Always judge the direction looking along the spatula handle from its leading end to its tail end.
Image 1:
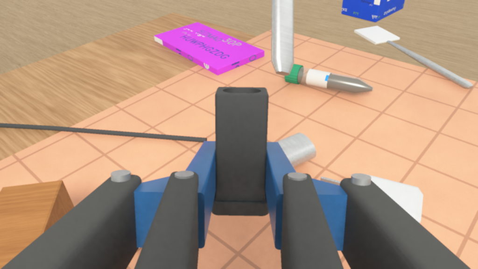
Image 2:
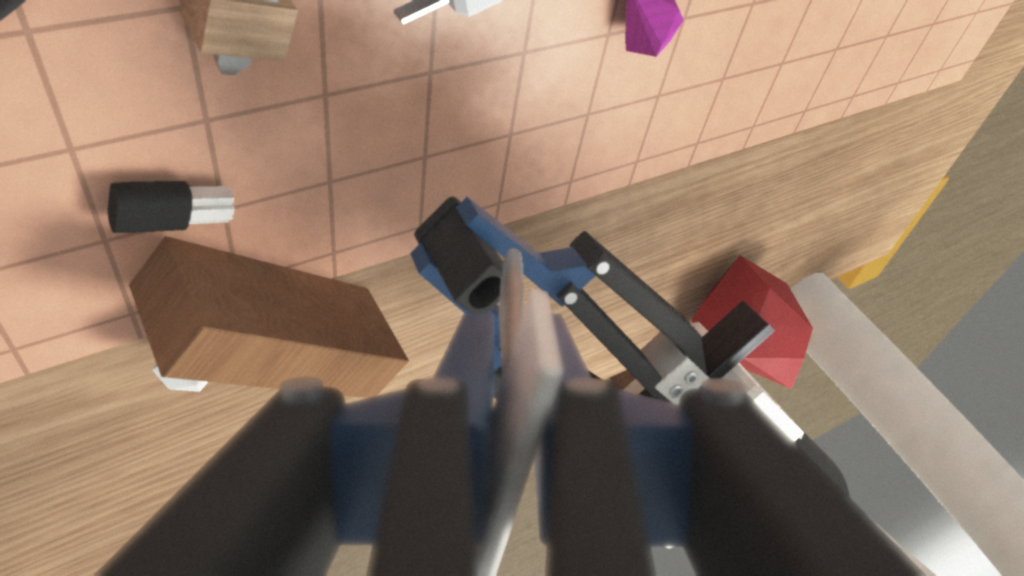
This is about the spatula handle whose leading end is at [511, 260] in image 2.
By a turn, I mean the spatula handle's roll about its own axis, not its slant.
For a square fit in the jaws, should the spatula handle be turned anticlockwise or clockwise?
Clockwise
